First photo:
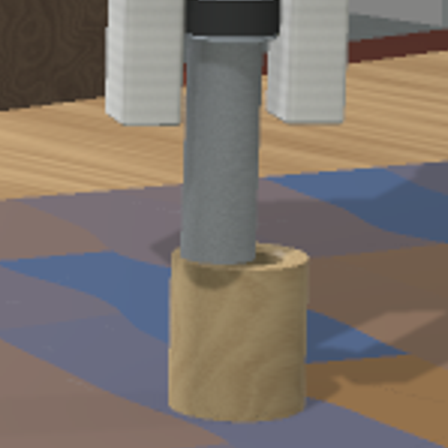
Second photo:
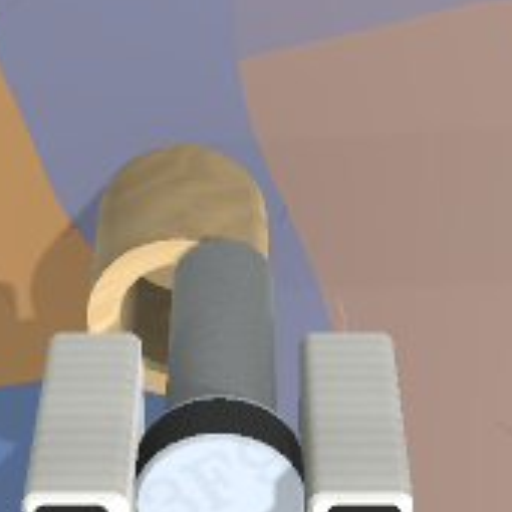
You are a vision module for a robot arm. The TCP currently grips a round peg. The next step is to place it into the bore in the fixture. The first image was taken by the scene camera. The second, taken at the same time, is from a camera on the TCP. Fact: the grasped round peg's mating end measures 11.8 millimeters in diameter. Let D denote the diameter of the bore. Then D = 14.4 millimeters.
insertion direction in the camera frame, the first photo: [-0.01, 0.98, 0.17]
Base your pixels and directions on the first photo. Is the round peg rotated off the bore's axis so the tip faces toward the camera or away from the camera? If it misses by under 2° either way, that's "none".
none
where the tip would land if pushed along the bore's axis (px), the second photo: [223, 276]
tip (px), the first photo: [217, 256]
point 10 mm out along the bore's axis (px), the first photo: [241, 194]
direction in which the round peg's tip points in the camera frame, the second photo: [0.00, -0.59, 0.81]
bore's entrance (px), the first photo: [239, 255]
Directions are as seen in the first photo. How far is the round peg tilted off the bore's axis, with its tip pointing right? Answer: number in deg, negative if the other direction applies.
-0.6
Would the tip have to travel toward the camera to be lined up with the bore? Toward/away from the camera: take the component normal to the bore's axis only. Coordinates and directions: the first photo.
no
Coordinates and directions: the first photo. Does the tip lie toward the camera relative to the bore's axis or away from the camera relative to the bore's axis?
toward
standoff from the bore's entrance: 1.3 mm
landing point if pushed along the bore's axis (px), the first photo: [217, 264]
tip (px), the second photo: [223, 282]
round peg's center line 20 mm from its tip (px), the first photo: [222, 131]
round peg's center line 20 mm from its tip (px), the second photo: [221, 378]
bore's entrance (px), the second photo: [179, 320]
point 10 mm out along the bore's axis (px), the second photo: [177, 366]
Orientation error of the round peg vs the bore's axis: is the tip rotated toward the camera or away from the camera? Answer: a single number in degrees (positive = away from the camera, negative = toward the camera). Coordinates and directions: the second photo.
0.0
